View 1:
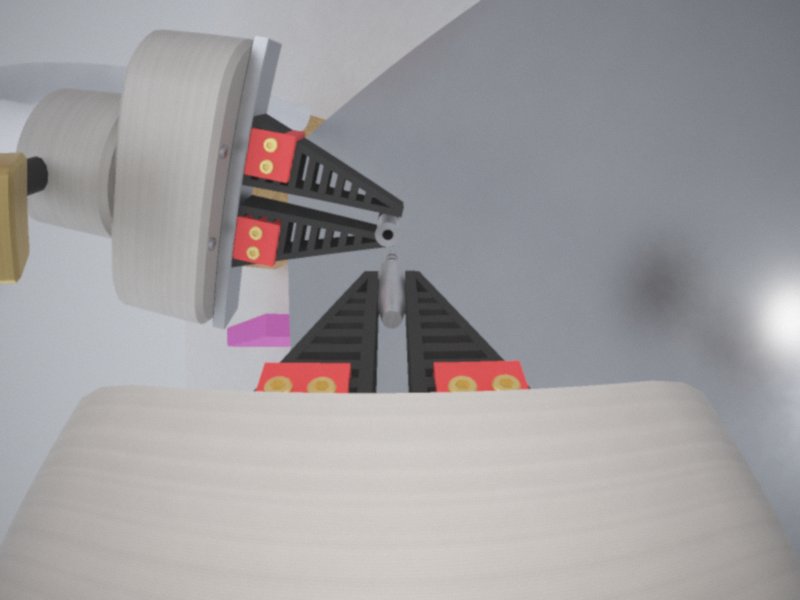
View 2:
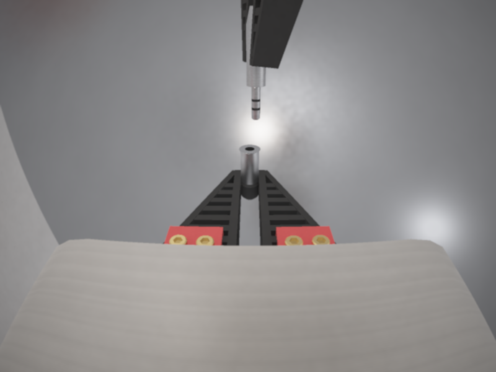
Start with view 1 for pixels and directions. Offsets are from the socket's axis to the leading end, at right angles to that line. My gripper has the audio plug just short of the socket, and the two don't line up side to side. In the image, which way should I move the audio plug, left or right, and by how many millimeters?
Left, 1 mm
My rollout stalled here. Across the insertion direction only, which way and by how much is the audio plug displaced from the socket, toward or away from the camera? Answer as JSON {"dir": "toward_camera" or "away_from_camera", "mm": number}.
{"dir": "away_from_camera", "mm": 3}
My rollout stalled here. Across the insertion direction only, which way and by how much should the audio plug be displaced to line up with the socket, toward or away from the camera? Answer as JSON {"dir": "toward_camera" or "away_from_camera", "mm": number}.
{"dir": "toward_camera", "mm": 3}
